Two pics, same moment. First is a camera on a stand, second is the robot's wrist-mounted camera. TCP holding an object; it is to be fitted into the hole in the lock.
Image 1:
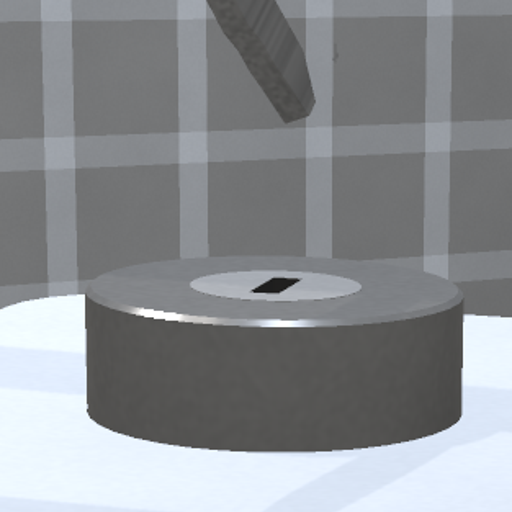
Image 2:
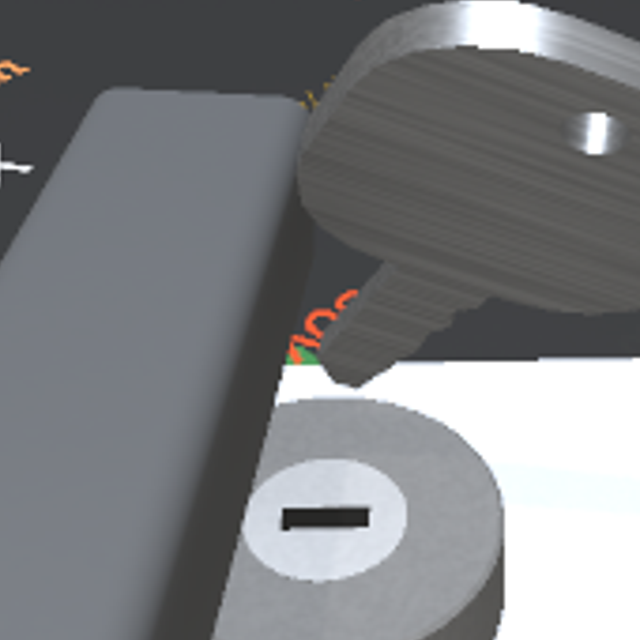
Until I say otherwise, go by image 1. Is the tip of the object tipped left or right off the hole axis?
Right

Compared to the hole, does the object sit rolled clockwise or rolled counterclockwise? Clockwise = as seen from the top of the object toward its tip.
Clockwise

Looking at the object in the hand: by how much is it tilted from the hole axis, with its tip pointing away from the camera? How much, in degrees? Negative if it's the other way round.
18

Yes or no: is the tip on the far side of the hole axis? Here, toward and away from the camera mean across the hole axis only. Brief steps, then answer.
Image 1: tip at (300, 113), hole at (276, 286)
Image 2: tip at (347, 373), hole at (325, 518)
Let g be the gap along the axis, d the offset away from image 1's camera, and s the offset to the right in image 1
s ≈ 1.7 mm
In image 1 it looks 12.3 mm out along the axis: 0.98 g + 0.18 d = 12.3
In image 2 it looks 2.4 mm across the axis (right is positive): -0.98 d - 0.17 s = 2.4
Solving: g = 13.1 mm, d = -2.7 mm
So: No
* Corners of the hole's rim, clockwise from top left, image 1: (248, 292), (274, 277), (303, 279), (278, 294)
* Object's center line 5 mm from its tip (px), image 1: (266, 53)
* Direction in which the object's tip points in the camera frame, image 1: [0.39, 0.73, 0.56]
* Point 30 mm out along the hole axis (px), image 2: (301, 214)
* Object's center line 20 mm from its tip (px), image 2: (451, 264)
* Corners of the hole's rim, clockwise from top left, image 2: (282, 508), (370, 506), (369, 528), (280, 530)
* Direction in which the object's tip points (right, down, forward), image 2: [-0.46, 0.40, 0.79]
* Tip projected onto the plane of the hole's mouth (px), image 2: (355, 494)
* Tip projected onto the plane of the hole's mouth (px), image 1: (300, 293)
